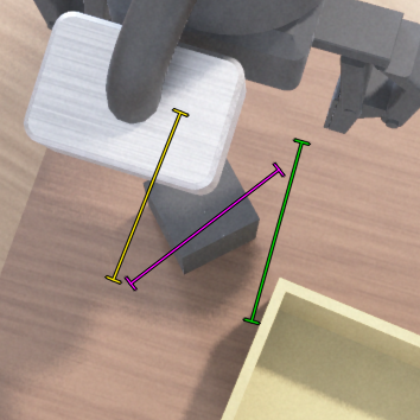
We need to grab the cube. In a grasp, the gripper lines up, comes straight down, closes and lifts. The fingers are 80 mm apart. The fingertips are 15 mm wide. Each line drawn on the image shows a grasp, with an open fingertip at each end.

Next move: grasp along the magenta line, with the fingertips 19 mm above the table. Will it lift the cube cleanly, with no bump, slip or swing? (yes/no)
yes
